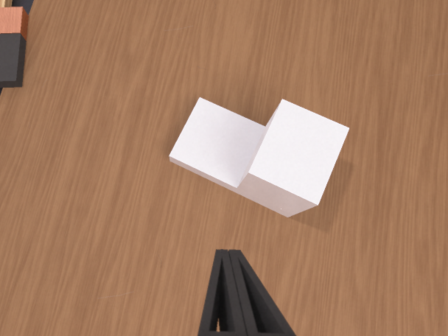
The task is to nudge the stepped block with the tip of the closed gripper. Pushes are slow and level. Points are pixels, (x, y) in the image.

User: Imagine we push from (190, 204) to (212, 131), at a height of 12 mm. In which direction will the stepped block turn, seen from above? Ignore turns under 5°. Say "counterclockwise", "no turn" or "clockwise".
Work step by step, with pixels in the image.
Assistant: In the image, it goes mostly up.
The center of mass is at (268, 158). Projected to the push's height, it's at (263, 164).
The push's line passes left of the center of mass.
Pushing up, left of the center of mass, turns it clockwise.
Answer: clockwise
